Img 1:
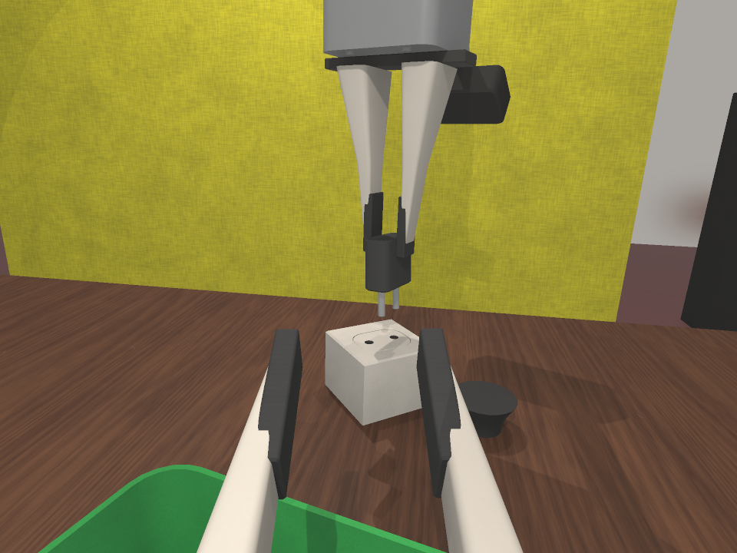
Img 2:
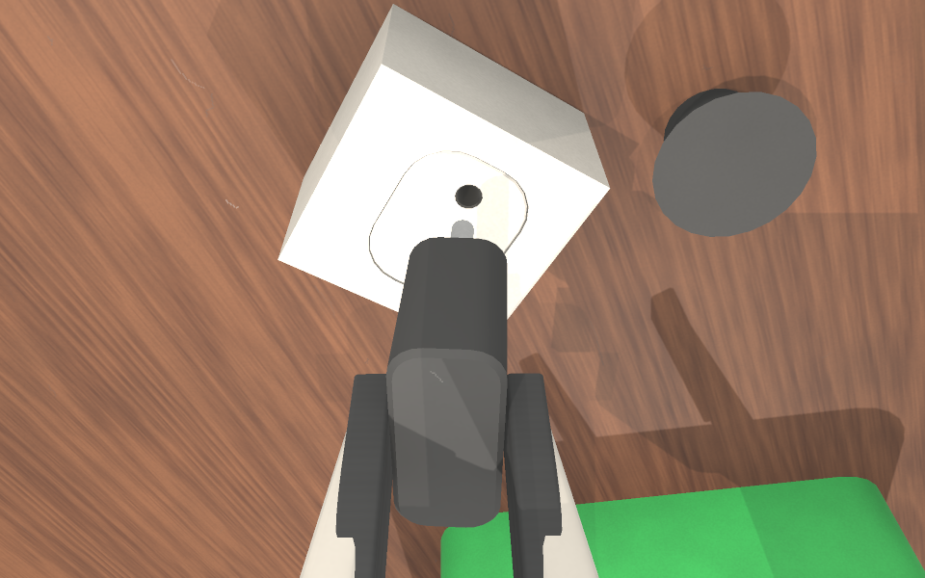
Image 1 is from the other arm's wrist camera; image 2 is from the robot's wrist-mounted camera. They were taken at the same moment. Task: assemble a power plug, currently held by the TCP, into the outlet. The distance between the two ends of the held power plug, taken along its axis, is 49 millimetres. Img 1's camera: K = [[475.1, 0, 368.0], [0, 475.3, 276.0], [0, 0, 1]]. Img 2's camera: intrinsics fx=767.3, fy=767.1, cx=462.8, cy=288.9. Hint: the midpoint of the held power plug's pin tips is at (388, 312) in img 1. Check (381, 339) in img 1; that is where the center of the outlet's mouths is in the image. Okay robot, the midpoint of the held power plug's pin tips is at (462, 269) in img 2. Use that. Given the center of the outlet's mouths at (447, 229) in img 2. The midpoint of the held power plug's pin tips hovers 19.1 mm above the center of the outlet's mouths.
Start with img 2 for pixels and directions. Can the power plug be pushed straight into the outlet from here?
Not yet. Tilt the power plug's rear end 4° right and 2° to the far side, pivoting on its tip. Roll it 30° clockwise, as seen from its rear end. Move the power plug 3.1 mm left and 2.3 mm to the far side. Then push it straight in.
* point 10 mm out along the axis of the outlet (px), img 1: (382, 325)
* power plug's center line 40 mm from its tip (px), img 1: (389, 251)
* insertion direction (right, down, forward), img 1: [-0.03, 0.96, 0.29]
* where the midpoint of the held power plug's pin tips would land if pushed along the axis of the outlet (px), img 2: (461, 219)
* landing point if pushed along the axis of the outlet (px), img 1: (387, 339)
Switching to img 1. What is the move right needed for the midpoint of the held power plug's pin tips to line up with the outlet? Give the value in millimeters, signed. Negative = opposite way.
-3.8
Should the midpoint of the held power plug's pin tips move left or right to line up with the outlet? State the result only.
left
